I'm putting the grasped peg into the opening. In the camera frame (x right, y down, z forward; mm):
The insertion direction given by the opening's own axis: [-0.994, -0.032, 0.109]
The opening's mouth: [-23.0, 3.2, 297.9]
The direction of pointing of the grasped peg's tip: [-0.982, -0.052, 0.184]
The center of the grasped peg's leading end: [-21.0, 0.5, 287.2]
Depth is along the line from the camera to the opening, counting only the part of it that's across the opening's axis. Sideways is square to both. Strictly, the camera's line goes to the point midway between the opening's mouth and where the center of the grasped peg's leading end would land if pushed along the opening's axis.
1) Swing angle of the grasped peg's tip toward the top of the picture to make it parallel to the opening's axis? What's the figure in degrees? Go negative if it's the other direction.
-1

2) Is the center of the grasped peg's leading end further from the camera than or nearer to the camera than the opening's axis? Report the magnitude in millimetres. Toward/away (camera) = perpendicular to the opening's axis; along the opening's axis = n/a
10.5 mm nearer

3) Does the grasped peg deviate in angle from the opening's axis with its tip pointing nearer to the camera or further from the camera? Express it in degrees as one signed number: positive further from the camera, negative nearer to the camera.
4

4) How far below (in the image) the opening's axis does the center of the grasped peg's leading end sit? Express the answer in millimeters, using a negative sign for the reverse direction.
-2.7
